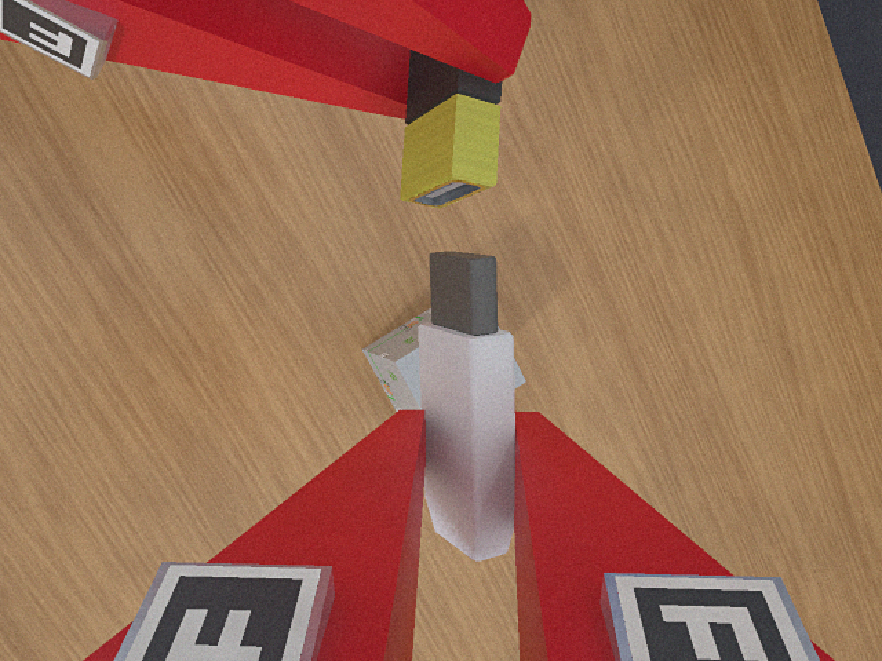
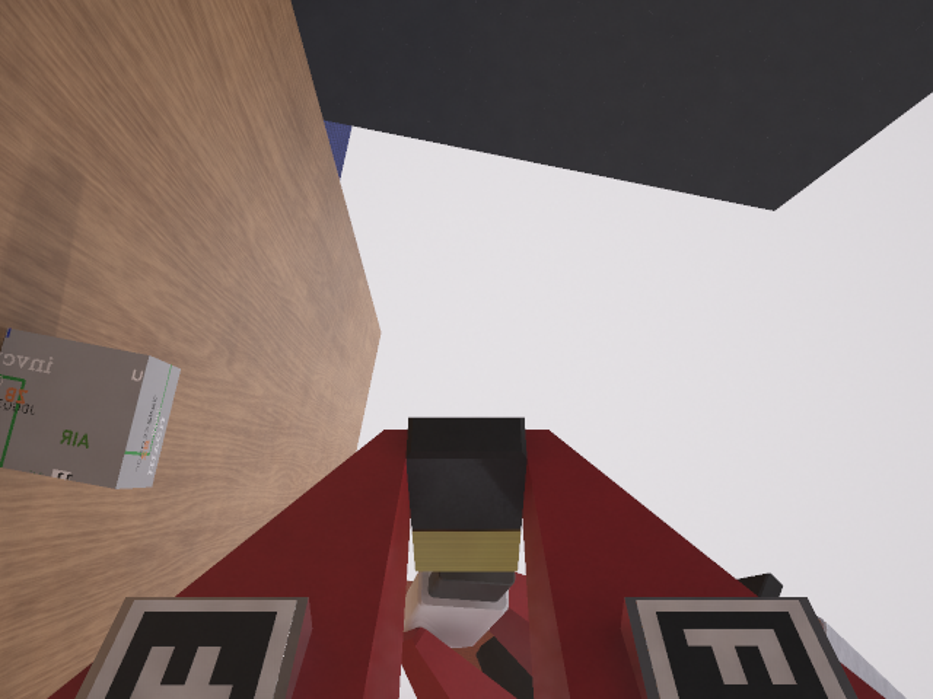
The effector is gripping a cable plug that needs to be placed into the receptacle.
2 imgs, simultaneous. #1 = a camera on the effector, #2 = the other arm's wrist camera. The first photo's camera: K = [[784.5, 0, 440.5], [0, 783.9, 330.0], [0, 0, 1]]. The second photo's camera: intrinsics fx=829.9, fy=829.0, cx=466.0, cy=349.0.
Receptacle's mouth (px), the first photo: x=445, y=194
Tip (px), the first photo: x=461, y=254
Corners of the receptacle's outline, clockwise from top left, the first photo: x=410, y=200, x=455, y=180, x=483, y=187, x=437, y=206
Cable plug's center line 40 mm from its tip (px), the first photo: x=468, y=495
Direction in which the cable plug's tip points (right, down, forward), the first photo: [-0.04, -0.98, -0.19]
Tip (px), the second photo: x=477, y=570
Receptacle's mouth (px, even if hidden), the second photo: x=466, y=553
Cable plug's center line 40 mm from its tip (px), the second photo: x=438, y=623
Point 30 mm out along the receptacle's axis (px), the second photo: x=466, y=634
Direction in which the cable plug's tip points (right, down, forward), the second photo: [0.21, -0.52, -0.83]
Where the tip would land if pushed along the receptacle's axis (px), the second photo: x=477, y=541
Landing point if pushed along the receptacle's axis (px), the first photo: x=464, y=194
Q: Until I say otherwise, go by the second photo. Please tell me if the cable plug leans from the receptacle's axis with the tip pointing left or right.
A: Right
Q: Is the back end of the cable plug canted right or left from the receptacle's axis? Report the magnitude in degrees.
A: Left, 12°
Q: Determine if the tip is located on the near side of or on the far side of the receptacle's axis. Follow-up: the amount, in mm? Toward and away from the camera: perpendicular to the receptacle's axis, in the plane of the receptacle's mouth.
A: Far side, 2.4 mm
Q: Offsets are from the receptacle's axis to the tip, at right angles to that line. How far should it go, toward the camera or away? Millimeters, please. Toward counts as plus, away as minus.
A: +2.4 mm
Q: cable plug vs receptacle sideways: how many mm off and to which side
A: 2.0 mm, right
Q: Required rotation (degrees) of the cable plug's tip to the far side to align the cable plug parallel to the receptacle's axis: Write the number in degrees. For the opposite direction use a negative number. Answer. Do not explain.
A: 13
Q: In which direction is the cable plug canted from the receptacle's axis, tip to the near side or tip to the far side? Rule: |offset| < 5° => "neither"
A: Near side
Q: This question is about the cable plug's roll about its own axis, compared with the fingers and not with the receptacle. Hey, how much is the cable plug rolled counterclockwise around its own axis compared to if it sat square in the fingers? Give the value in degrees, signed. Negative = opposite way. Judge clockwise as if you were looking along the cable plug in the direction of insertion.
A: -32
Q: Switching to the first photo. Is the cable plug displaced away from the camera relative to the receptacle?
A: No
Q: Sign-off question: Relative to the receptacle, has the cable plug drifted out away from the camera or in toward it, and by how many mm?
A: In toward the camera, 0.6 mm
